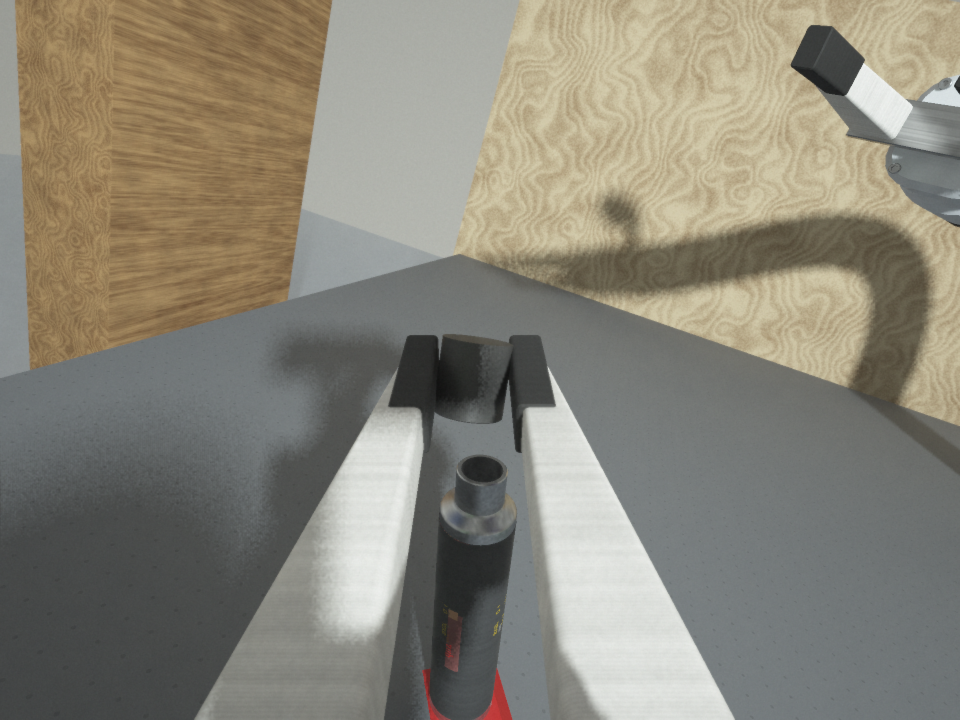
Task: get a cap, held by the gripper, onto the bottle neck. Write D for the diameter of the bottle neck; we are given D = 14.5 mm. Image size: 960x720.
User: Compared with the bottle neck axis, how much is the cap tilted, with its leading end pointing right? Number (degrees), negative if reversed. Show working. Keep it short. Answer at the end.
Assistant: Leading end at (467, 414)
20 mm back along its center line: (478, 341)
If it were straight, that would be at (472, 346)
The difference has a component of 4.5 px right
At about 3.84 px/mm, that's 4.5 / 3.84 = 1.2 mm
Its tail end leans asin(1.2 / 20) = 3° that way, so its leading end points left
=> -3
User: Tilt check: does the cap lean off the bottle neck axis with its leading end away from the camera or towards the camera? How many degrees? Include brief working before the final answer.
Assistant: If it were straight, the cap would be seen about 59° from end-on
It's seen about 76° from end-on
Its tail end leans 76 - 59 = 17° away from the camera, so its leading end points towards the camera
=> towards, 17°
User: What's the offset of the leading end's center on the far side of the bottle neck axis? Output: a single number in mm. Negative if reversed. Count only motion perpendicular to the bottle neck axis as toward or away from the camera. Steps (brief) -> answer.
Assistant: Leading end at (467, 414), bottle neck at (482, 469)
Gap along the axis ≈ 16.2 mm
Pushed straight on, it lands at (463, 463)
Its miss has a component of 4.2 px away from the camera
Scale that way ≈ 2.13 px/mm
Offset = 4.2 / 2.13 = 2.0 mm
=> 2.0
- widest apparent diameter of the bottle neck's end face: 51 px
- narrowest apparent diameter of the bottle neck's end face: 31 px
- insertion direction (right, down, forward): [-0.08, 0.91, 0.42]
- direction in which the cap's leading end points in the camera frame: [-0.14, 0.98, 0.14]
